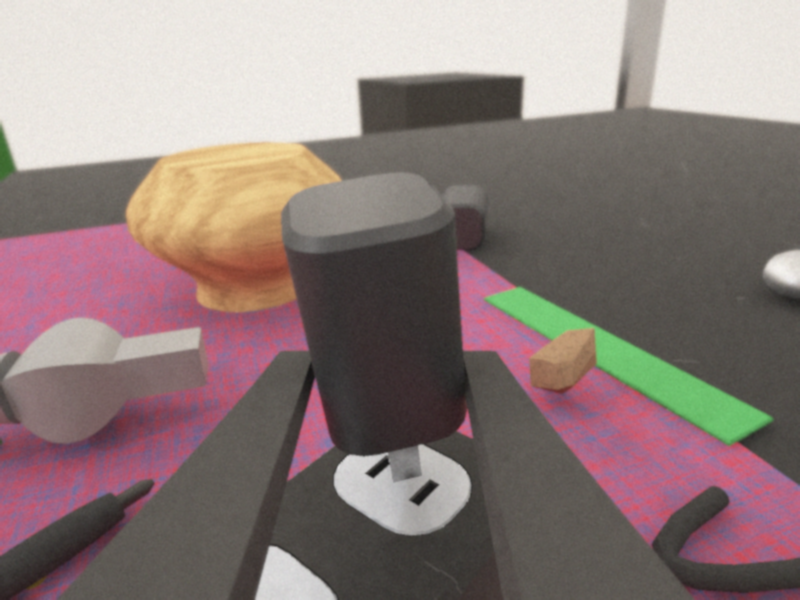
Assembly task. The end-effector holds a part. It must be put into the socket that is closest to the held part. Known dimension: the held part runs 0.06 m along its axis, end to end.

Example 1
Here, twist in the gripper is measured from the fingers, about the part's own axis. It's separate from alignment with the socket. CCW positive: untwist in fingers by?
-12°
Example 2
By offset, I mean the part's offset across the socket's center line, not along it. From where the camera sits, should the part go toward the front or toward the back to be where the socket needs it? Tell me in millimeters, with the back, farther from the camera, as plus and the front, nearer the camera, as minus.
-3.4 mm
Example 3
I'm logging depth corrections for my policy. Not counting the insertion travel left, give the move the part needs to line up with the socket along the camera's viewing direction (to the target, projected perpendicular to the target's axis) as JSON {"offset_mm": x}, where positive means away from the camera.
{"offset_mm": -3.4}
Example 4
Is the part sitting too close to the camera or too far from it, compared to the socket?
Too far
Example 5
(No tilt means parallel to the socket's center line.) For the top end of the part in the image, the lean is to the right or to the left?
left
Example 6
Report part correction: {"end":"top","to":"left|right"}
{"end":"top","to":"right"}
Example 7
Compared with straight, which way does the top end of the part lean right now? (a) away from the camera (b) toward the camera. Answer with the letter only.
b
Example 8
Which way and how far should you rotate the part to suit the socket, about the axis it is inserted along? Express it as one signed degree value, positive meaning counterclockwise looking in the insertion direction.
+39°
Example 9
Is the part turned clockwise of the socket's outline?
Yes.
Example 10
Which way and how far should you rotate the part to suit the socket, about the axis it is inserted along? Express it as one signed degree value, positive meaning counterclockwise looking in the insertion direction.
+39°
